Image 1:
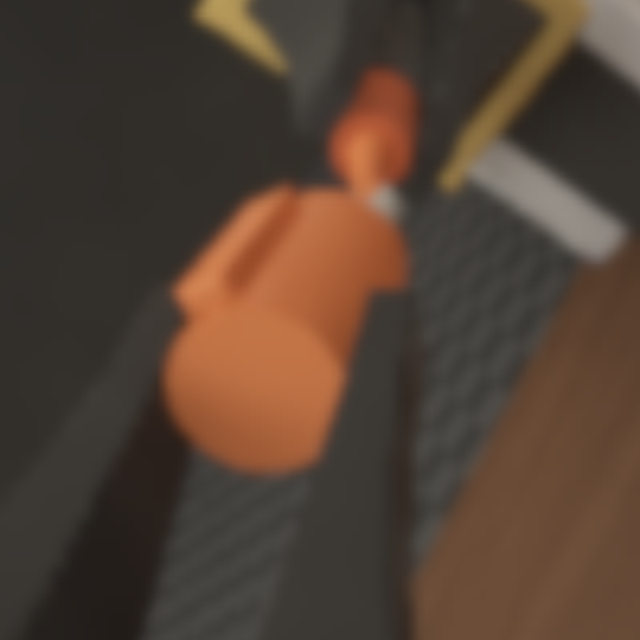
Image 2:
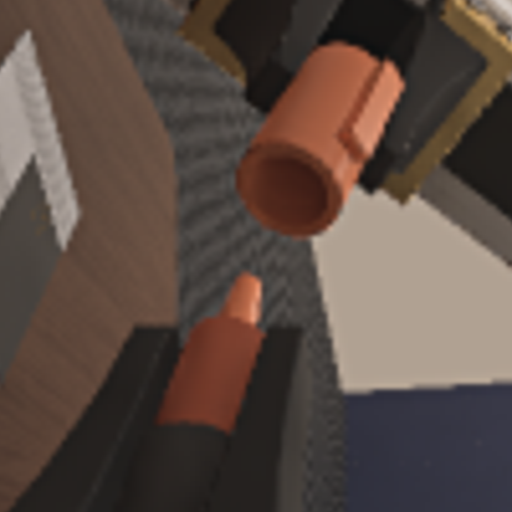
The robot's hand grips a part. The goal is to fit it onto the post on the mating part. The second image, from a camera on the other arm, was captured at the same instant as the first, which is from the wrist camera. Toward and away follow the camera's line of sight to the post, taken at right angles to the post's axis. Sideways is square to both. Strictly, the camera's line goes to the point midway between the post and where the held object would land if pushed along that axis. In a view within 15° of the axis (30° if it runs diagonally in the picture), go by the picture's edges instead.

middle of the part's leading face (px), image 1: (335, 260)
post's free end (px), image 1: (365, 185)
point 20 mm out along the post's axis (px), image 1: (352, 259)
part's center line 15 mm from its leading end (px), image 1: (298, 322)
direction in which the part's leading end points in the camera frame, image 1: [0.06, -0.43, 0.90]
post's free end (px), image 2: (248, 284)
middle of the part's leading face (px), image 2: (288, 192)
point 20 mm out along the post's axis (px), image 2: (276, 186)
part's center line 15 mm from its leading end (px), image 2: (319, 134)
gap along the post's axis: 20 mm
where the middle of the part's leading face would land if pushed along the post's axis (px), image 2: (261, 291)
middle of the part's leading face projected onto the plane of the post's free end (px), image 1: (350, 185)
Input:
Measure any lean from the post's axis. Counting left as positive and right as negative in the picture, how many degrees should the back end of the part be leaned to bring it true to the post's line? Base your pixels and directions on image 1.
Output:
-8°
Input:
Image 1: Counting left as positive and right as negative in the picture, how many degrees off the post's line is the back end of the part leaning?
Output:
8°
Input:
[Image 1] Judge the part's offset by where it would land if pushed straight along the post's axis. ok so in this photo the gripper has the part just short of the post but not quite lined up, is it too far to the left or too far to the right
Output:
too far to the left
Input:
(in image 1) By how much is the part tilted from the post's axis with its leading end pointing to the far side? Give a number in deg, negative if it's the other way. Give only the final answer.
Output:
1
